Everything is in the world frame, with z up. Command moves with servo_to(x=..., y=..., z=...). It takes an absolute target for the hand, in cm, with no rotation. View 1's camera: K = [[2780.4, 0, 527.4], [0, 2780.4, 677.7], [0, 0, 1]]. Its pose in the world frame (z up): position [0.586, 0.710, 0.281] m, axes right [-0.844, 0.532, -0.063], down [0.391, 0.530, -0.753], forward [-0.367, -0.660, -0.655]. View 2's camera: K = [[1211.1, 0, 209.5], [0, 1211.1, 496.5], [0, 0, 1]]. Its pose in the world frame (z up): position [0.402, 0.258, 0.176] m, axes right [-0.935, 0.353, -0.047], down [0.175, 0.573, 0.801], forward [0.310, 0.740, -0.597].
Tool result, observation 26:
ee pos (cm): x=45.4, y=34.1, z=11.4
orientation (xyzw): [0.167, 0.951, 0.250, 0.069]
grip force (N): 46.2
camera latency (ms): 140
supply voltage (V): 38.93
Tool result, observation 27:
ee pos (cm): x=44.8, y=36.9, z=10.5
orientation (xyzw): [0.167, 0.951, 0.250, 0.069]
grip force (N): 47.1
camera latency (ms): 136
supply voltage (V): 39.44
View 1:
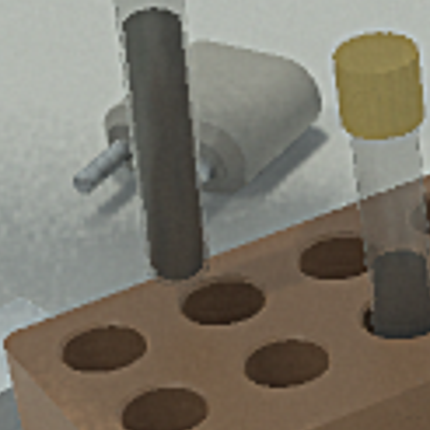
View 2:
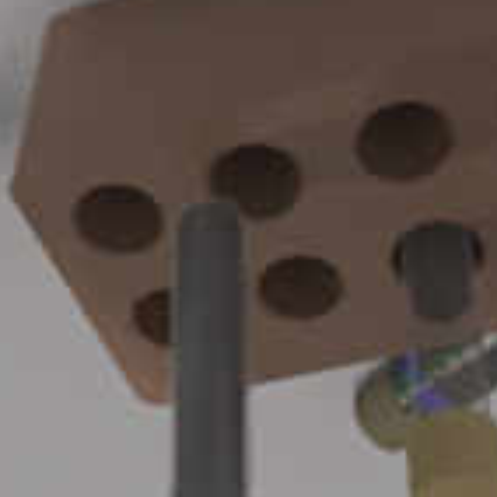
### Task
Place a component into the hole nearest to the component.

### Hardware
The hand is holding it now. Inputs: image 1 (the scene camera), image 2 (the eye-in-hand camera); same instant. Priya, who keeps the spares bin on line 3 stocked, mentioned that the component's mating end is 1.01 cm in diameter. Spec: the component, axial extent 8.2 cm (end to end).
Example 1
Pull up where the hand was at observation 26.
x=45.4, y=34.1, z=11.4
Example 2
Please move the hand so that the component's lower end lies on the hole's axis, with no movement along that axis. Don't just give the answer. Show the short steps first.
Now at x=44.8, y=36.9, z=10.5
Move by x=-0.6, y=0.2, z=0.0
x: 44.8 - 0.6 = 44.2
y: 36.9 + 0.2 = 37.1
z: 10.5 + 0.0 = 10.5
=> servo_to(x=44.2, y=37.1, z=10.5)
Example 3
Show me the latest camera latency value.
136 ms
